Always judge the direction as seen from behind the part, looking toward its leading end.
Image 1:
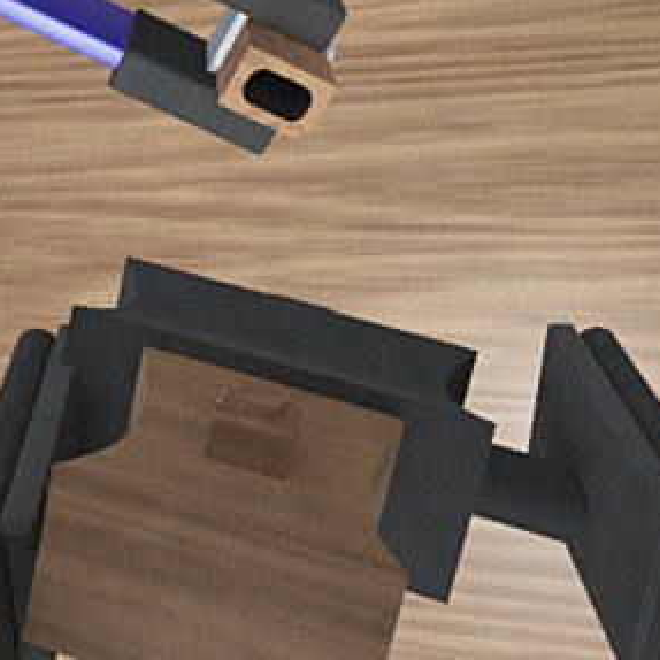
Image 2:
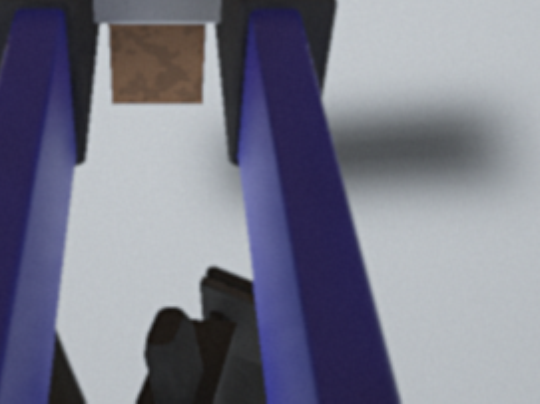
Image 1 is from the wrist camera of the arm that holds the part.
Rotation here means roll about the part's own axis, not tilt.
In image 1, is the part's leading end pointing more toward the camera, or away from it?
Away

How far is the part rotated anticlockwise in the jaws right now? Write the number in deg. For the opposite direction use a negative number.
-12
